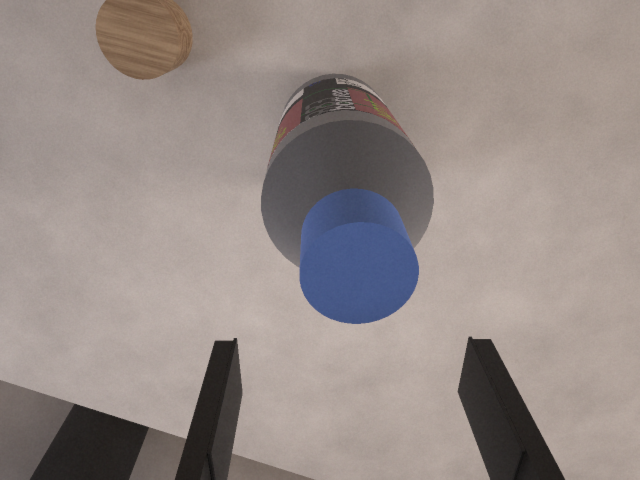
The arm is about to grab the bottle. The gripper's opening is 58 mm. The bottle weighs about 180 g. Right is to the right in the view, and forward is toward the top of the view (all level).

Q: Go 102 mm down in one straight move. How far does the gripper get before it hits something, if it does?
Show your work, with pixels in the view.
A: Path of the gripper's tip: (351, 365) to (334, 207)
Height above the table: 135 mm to 33 mm
Nothing is in the way.
Answer: All the way
